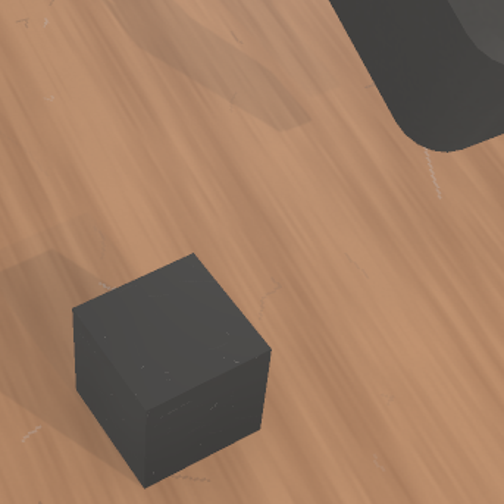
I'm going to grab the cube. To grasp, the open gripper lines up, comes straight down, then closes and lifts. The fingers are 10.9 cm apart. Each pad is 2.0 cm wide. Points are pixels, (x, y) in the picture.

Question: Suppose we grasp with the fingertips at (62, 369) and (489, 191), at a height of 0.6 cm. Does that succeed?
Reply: No
